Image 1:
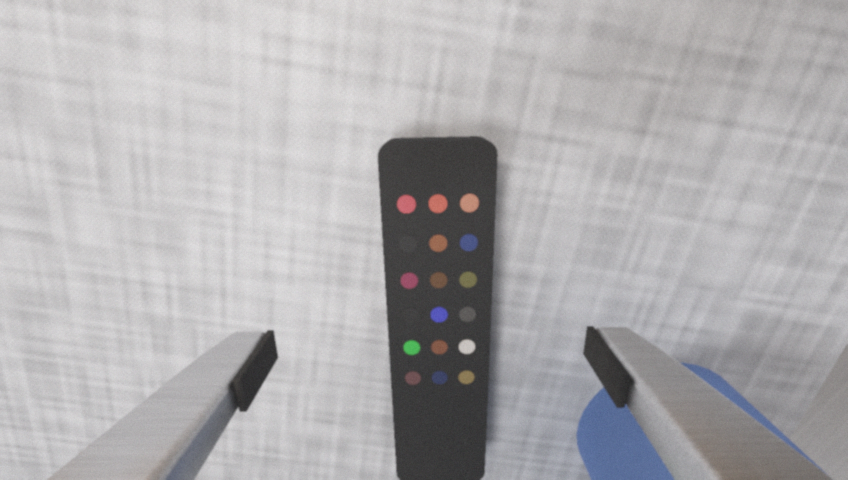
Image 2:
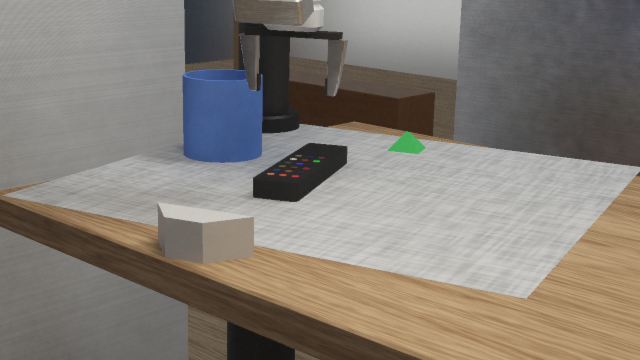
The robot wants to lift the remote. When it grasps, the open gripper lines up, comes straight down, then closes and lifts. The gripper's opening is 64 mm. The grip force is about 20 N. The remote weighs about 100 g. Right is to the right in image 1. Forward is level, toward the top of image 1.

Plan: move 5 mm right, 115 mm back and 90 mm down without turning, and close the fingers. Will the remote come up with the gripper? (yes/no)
yes

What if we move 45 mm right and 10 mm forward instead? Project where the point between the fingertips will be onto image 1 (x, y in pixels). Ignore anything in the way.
[655, 300]

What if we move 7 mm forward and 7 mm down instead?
[429, 294]
